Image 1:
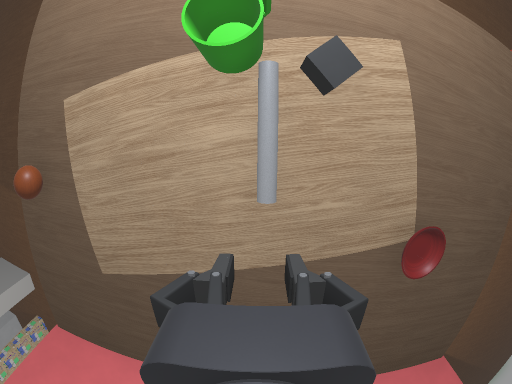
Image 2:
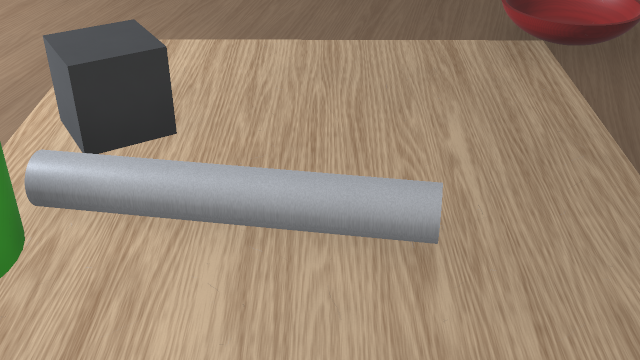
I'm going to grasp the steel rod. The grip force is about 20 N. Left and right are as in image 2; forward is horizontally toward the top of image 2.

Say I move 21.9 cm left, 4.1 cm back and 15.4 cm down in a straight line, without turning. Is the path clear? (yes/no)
no
